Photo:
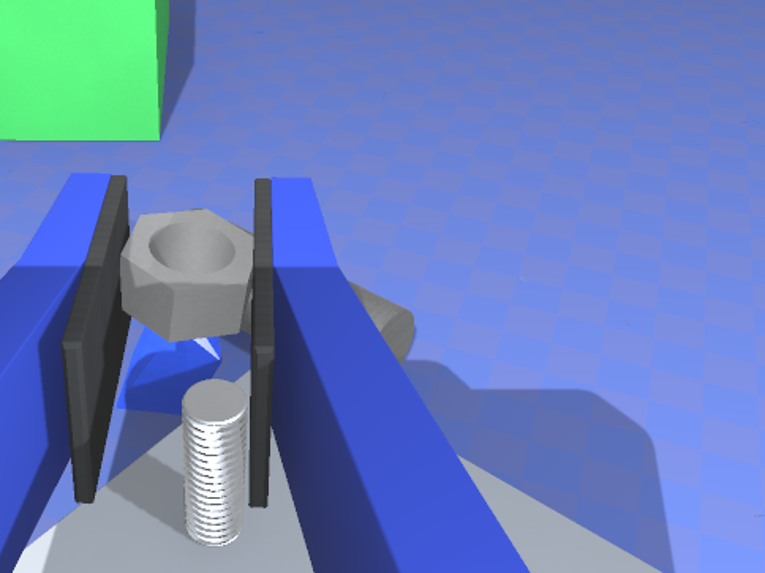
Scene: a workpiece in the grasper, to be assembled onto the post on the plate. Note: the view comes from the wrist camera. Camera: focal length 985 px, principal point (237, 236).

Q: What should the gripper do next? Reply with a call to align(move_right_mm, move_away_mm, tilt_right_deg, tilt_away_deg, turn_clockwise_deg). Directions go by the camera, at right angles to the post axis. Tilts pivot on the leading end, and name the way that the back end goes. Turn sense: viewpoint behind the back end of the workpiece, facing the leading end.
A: align(4.0, 4.6, -6, 0, 0)
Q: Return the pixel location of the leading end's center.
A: (185, 299)
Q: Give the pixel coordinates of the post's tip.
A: (214, 400)
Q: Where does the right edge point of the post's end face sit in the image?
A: (247, 399)
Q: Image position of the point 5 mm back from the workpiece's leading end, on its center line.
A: (189, 269)
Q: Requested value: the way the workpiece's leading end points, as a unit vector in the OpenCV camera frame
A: [-0.13, 0.81, 0.57]
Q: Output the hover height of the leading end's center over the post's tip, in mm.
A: 23.0
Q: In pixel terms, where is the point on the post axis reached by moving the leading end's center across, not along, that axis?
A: (215, 277)
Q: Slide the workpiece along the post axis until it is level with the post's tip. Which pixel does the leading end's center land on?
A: (187, 423)
